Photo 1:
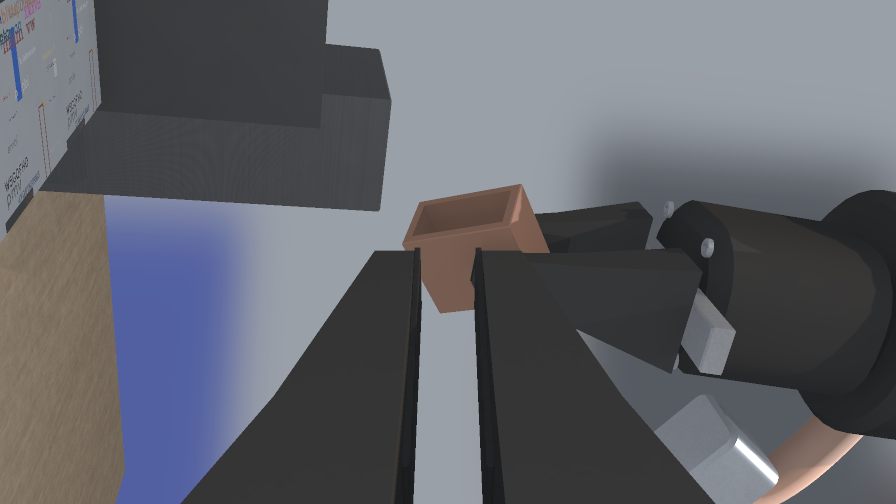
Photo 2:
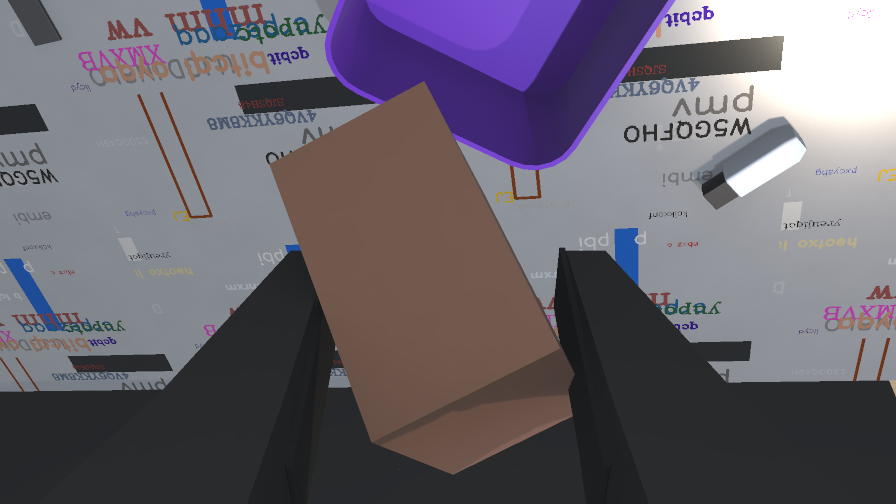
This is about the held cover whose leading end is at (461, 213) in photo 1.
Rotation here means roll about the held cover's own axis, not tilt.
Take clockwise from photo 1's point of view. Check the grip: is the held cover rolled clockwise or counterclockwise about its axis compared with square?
Clockwise

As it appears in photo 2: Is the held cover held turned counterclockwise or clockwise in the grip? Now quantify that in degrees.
23° counterclockwise

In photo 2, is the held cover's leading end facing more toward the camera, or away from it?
Away
